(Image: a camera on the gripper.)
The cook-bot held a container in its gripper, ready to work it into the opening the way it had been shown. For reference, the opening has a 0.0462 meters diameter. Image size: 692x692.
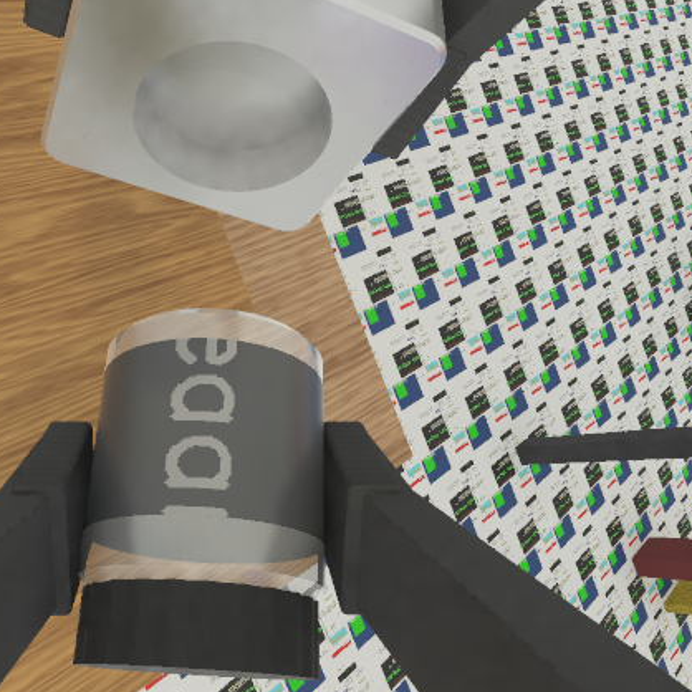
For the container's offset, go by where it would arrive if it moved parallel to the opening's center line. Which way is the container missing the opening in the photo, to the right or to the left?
It's missing it to the right.
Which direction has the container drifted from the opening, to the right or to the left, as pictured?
It has drifted to the right.
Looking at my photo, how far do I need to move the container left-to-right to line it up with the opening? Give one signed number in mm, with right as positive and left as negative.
-0.8 mm
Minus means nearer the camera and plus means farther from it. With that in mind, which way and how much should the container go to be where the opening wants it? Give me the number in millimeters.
-4.2 mm
